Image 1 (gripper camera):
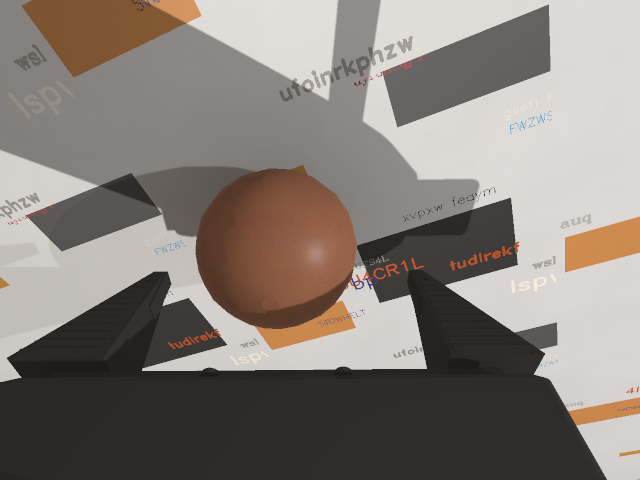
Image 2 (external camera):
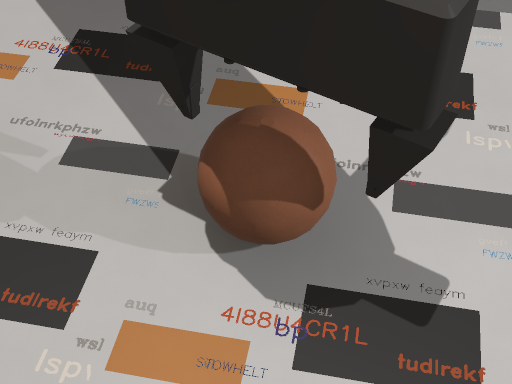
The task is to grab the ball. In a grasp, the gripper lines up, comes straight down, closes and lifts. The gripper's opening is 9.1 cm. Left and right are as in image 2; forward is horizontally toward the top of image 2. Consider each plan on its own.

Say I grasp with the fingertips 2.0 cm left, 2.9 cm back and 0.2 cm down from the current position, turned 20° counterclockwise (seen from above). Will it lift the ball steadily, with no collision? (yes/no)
no

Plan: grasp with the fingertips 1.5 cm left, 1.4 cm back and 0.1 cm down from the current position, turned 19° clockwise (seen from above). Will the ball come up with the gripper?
No

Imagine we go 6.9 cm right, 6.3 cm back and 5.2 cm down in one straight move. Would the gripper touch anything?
Yes

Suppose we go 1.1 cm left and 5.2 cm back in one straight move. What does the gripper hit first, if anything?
Nothing

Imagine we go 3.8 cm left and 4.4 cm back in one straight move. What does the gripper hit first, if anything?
Nothing
